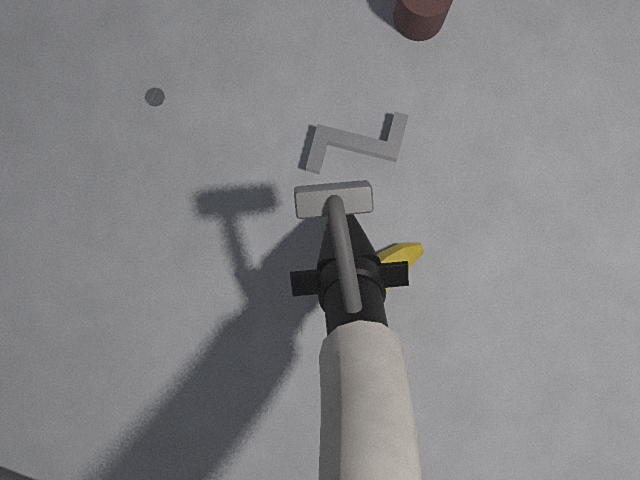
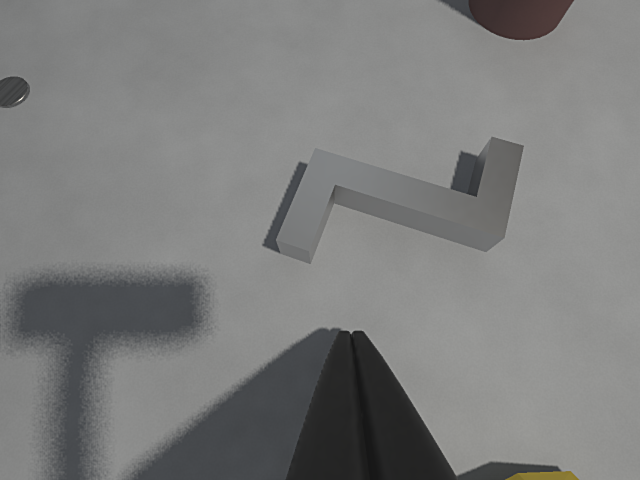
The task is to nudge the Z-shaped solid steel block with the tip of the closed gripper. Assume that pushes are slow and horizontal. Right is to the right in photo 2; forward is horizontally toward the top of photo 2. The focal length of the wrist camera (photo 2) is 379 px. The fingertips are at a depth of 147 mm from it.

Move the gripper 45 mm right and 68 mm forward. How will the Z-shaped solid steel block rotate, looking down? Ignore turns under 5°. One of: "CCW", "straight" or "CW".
CCW

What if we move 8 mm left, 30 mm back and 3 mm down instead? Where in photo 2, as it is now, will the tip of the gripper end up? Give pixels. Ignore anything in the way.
[329, 430]
